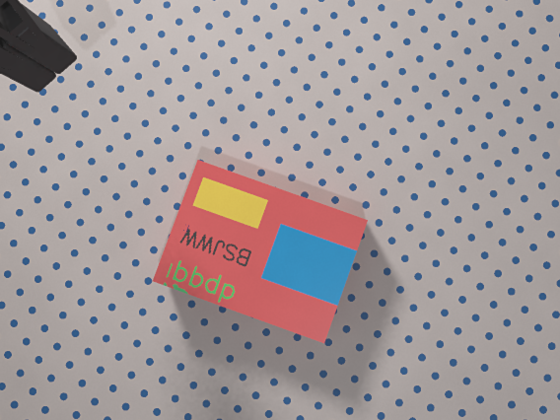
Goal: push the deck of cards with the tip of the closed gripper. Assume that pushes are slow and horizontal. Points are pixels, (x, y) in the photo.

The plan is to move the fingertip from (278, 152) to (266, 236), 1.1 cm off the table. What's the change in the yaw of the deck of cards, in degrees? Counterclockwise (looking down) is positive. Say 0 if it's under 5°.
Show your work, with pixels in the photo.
In the photo, it goes mostly down.
The center of mass is at (263, 249).
The push's line passes through the center of mass.
Pushing down, through the center of mass, slides it with almost no turn.
Answer: 0
